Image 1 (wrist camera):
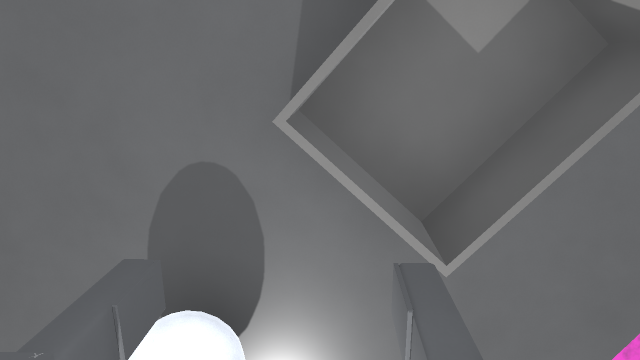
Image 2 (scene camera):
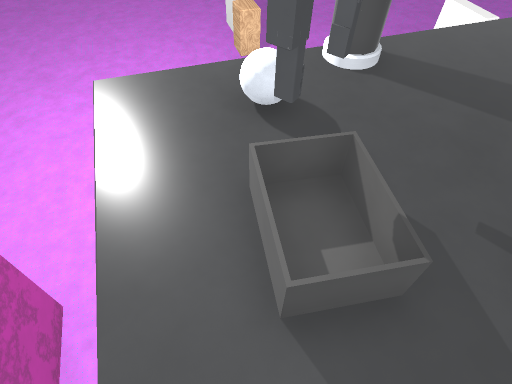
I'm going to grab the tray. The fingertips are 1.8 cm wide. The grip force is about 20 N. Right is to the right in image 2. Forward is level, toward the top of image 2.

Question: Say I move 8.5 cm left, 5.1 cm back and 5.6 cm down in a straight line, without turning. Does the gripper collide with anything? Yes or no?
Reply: No
